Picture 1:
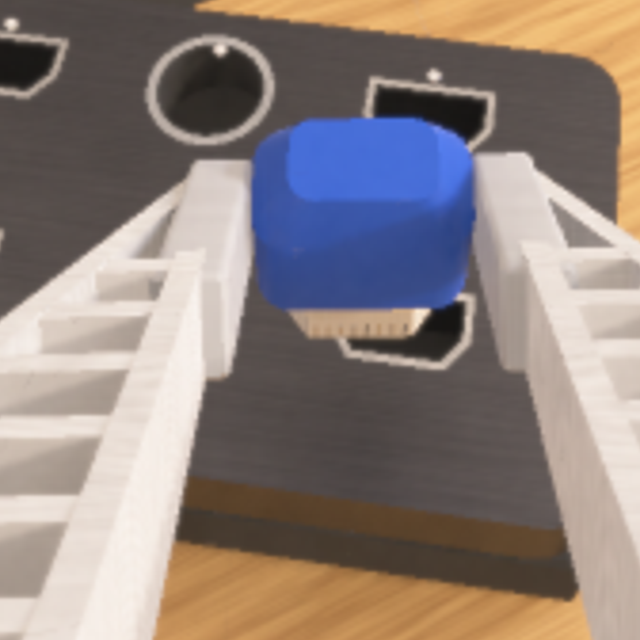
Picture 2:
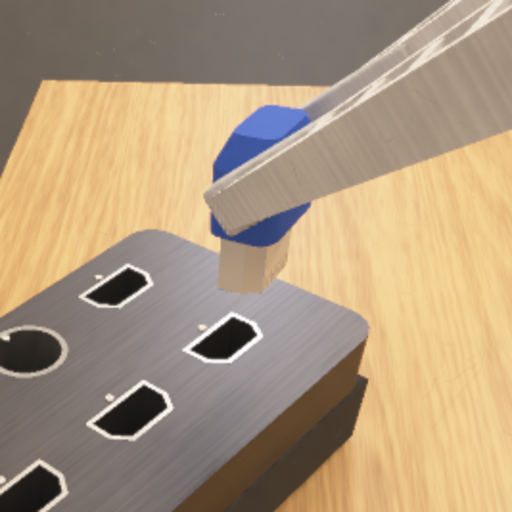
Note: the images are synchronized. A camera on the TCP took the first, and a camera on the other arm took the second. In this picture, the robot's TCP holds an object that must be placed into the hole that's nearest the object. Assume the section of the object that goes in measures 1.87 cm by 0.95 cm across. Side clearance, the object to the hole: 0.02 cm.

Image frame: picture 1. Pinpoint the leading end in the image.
(359, 302)
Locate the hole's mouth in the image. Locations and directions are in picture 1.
(400, 324)
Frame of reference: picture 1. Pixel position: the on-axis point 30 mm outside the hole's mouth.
(404, 238)
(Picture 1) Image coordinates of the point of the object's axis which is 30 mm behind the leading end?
(363, 184)
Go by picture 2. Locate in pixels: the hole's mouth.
(226, 340)
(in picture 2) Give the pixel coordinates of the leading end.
(255, 274)
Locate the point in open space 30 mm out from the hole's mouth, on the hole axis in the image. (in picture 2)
(240, 238)
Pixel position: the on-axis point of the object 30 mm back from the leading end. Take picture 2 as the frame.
(267, 147)
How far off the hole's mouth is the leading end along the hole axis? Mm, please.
25.9 mm
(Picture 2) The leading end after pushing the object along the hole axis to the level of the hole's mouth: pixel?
(241, 362)
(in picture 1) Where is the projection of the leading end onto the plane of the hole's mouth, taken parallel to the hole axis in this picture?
(360, 371)
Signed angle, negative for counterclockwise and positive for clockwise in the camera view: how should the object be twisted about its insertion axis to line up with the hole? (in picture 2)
10°
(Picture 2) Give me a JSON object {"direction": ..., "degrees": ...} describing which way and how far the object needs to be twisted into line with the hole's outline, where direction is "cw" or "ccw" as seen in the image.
{"direction": "cw", "degrees": 10}
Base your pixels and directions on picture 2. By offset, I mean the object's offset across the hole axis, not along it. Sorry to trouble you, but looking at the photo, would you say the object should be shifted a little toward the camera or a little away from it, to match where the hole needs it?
away
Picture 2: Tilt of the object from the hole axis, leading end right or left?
right
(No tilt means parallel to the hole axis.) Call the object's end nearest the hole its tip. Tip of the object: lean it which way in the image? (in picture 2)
Left
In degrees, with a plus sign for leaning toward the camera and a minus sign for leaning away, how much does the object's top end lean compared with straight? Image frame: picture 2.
-2°
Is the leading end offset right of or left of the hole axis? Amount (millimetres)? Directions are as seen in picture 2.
right, 4.4 mm
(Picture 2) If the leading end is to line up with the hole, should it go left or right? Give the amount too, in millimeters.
left, 4.4 mm
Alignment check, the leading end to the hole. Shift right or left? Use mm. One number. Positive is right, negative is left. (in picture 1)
5.7
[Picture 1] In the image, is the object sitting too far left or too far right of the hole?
Left
